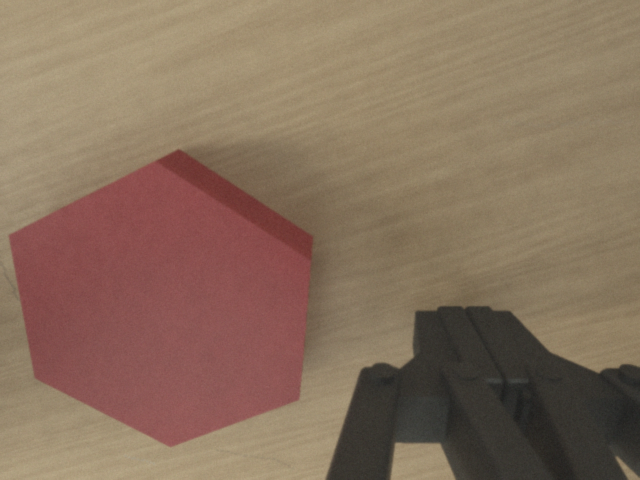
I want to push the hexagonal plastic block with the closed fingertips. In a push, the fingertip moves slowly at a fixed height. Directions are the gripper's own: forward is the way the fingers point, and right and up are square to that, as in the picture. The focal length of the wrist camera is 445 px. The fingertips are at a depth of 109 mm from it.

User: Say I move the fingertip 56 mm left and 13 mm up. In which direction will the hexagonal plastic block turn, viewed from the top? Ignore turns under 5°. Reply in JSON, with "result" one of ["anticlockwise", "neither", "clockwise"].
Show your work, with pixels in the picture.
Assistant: The push goes from (461, 329) to (231, 282).
In the picture, it goes mostly left.
The center of mass is at (174, 307).
The push's line passes above the center of mass.
Pushing left, above the center of mass, turns it counterclockwise.
Answer: {"result": "anticlockwise"}

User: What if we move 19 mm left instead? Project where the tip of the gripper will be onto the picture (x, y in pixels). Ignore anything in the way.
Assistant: (384, 329)

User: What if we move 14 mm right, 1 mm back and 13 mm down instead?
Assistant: (511, 377)

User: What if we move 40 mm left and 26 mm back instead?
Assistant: (289, 403)

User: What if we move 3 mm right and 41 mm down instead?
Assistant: (458, 455)
